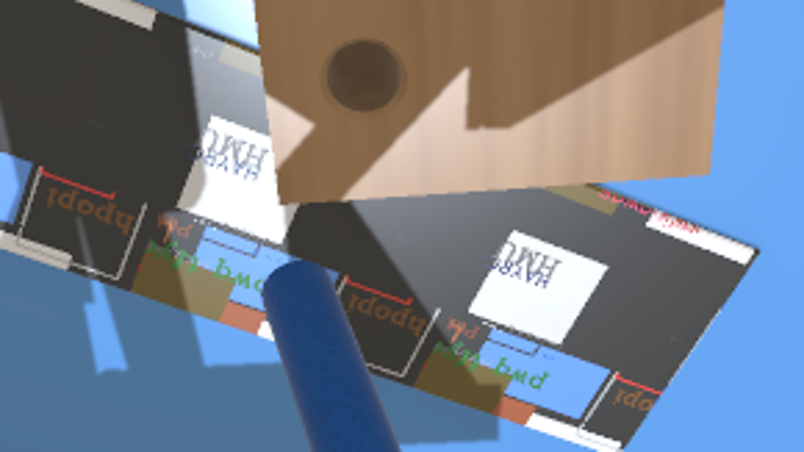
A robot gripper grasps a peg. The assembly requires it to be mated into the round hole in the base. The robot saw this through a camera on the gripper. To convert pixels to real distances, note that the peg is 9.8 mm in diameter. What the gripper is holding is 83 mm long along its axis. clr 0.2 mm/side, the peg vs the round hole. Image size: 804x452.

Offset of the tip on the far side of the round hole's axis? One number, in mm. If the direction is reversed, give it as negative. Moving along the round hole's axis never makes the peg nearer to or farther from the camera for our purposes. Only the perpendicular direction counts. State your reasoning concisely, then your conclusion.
Tip at (297, 291), round hole at (363, 79)
Gap along the axis ≈ 17.5 mm
Pushed straight in, it lands at (300, 226)
Its miss has a component of 148.5 px to the far side
Scale that way ≈ 6.46 px/mm
Offset = 148.5 / 6.46 = 23.0 mm
Answer: 23.0
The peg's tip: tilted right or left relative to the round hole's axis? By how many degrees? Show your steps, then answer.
Tip at (297, 291)
30 mm back along its center line: (347, 430)
If it were straight, that would be at (289, 430)
The difference has a component of 58.0 px right
At about 8.58 px/mm, that's 58.0 / 8.58 = 6.8 mm
Its rear end leans asin(6.8 / 30) = 13° that way, so its tip points left
Answer: Left, 13°
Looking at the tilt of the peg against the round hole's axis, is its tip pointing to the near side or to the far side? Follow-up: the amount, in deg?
Near side, 1°
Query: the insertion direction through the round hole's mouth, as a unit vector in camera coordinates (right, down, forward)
[-0.03, -0.59, 0.81]
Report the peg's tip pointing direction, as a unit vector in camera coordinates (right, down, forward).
[-0.26, -0.59, 0.76]
